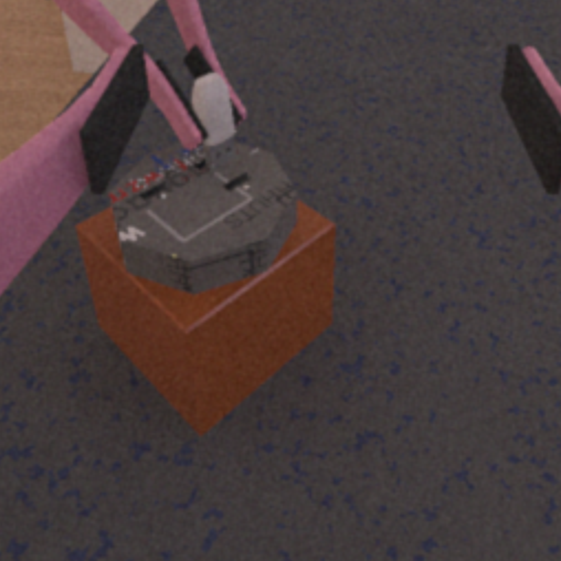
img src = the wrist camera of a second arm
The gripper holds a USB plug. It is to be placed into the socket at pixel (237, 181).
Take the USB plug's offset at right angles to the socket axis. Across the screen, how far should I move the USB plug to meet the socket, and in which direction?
5.9 mm to the right

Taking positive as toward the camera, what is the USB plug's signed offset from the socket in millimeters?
-7.1 mm

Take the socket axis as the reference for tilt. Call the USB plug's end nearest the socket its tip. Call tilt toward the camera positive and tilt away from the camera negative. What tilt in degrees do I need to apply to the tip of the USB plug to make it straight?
-4°

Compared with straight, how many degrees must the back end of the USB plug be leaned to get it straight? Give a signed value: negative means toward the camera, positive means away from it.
-4°

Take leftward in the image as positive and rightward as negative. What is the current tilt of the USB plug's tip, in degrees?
-4°

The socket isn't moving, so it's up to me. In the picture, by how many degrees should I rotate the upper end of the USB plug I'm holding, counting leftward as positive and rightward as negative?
-4°

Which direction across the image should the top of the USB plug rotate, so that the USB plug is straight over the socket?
Right
